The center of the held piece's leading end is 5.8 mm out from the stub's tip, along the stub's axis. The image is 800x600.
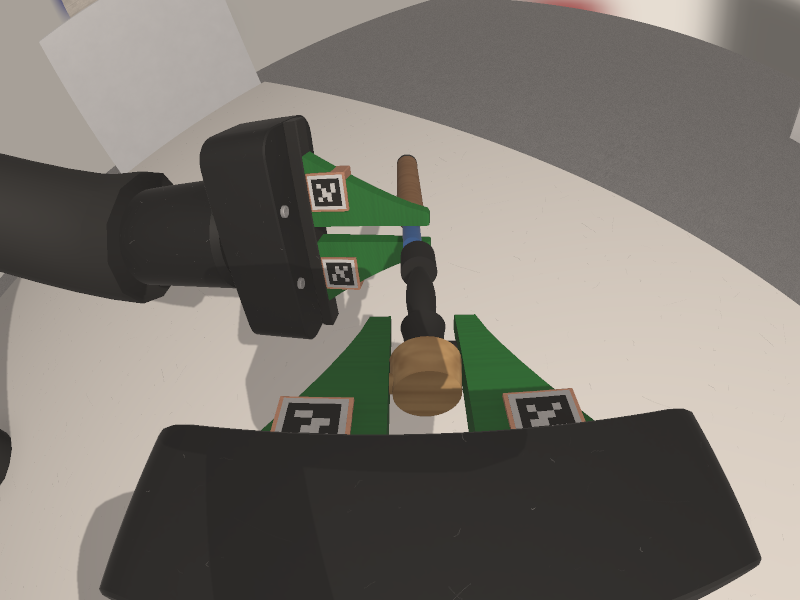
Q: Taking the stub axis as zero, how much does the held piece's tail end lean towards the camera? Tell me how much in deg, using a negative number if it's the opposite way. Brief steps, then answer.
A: If it were straight, the held piece would be seen about 29° from end-on
It's seen about 28° from end-on
Its tail end leans 29 - 28 = 1° closer to the camera, so its leading end points farther from the camera
So: 1
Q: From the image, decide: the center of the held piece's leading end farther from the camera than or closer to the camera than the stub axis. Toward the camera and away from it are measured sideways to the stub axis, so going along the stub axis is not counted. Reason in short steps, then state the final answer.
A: Leading end at (417, 255), stub at (412, 245)
Gap along the axis ≈ 5.8 mm
Pushed straight on, it lands at (417, 248)
Its miss has a component of 2.8 px farther from the camera
Scale that way ≈ 2.26 px/mm
Offset = 2.8 / 2.26 = 1.2 mm
So: farther
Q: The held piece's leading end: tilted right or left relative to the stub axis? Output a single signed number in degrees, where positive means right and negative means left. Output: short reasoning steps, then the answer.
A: Leading end at (417, 255)
50 mm back along its center line: (424, 343)
If it were straight, that would be at (424, 345)
The difference has a component of 0.7 px left
At about 3.67 px/mm, that's 0.7 / 3.67 = 0.2 mm
Its tail end leans asin(0.2 / 50) = 0° that way
So: 0
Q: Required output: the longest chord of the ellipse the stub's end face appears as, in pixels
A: 19
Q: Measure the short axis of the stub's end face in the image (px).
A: 17
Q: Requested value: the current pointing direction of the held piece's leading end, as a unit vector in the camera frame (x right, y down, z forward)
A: [0.00, -0.57, 0.82]
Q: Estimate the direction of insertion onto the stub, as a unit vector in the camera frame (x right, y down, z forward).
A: [0.00, -0.58, 0.81]
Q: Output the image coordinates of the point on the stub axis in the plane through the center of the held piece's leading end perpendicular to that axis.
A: (412, 252)
